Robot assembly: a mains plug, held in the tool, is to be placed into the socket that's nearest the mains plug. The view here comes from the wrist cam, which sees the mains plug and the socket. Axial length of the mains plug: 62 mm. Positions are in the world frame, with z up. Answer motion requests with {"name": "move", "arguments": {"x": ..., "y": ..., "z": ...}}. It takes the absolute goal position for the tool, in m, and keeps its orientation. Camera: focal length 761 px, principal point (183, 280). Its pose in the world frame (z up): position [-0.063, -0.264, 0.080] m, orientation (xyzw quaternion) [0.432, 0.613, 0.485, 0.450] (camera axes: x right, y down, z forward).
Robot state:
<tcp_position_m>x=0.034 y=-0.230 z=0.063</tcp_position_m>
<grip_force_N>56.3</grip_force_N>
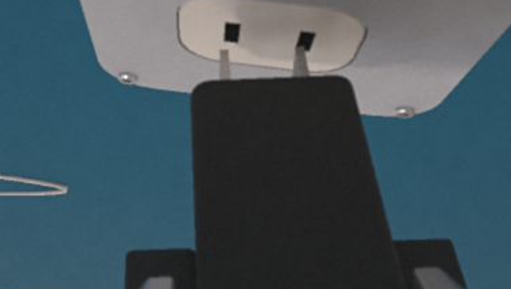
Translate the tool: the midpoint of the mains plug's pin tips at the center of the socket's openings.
{"name": "move", "arguments": {"x": 0.034, "y": -0.229, "z": 0.058}}
